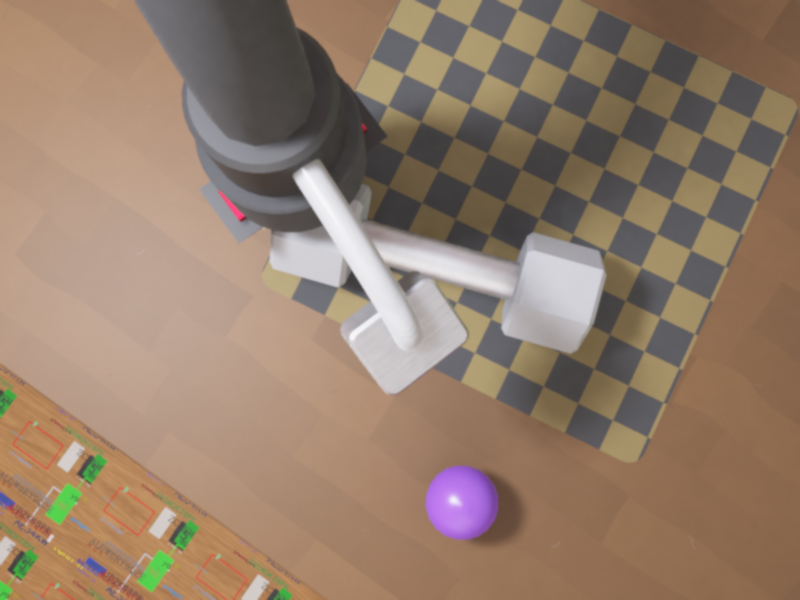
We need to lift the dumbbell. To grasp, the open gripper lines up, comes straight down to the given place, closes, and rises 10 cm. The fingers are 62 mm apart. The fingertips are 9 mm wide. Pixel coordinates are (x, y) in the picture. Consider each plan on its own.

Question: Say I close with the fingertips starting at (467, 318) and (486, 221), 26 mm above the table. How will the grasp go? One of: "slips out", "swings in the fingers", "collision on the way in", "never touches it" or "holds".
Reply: swings in the fingers

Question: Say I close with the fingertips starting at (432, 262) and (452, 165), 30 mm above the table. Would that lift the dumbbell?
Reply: No.
